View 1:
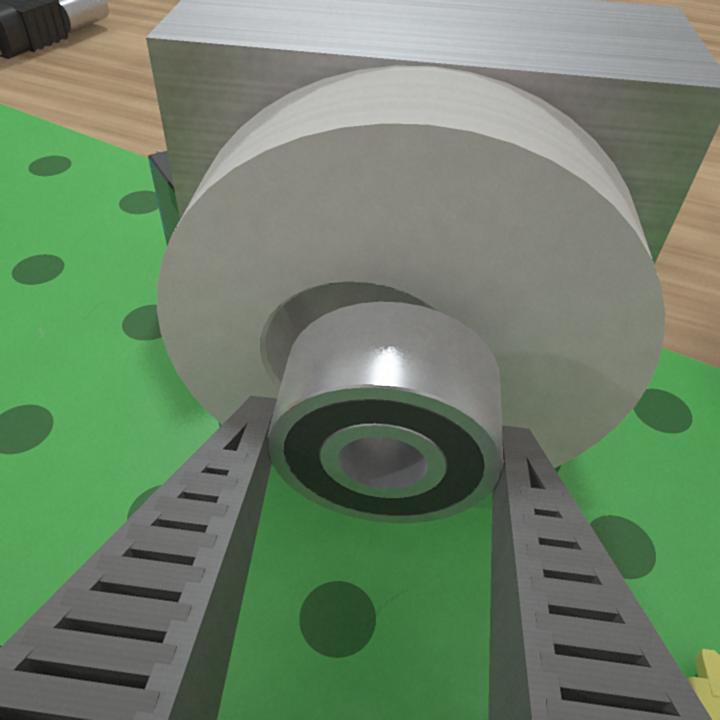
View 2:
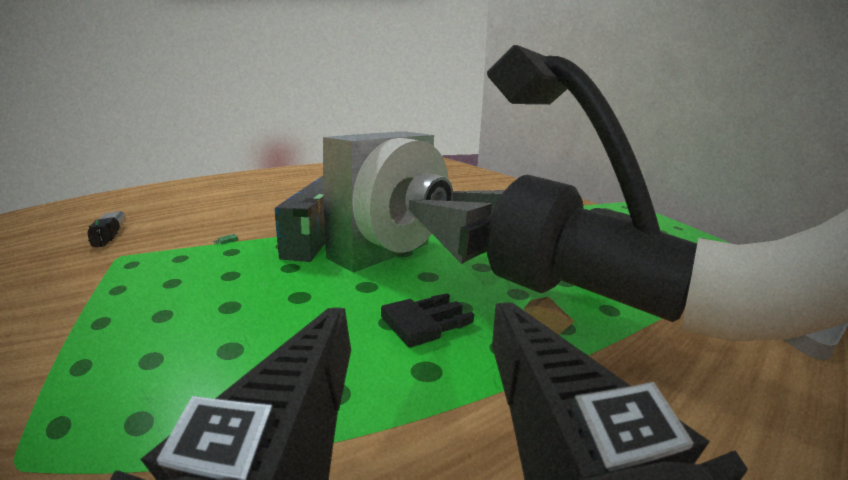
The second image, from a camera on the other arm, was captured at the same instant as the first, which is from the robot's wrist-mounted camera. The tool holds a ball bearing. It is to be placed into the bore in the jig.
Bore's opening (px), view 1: [361, 362]
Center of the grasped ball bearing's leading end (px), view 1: [392, 381]
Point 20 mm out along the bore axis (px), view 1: [346, 453]
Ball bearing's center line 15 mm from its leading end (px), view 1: [383, 458]
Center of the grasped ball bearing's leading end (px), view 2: [421, 195]
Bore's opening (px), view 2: [407, 201]
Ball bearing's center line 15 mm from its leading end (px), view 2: [437, 199]
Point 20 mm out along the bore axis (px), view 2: [427, 207]
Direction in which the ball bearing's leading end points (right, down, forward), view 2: [-0.75, -0.29, 0.60]
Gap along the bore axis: 9 mm
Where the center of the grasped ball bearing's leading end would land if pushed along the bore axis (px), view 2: [412, 192]
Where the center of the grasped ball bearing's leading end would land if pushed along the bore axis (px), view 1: [396, 342]
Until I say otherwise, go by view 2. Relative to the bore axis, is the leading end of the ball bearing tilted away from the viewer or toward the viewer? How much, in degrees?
0°
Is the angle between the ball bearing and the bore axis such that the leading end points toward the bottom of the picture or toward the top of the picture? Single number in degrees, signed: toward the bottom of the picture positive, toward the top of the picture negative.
-1
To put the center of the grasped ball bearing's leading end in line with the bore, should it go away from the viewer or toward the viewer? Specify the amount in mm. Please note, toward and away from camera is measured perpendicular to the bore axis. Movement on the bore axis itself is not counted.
Toward, 4 mm
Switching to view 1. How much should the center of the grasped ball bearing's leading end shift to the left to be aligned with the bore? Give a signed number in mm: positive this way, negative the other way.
6
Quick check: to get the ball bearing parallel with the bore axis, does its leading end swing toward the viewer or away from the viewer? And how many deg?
Away, 1°
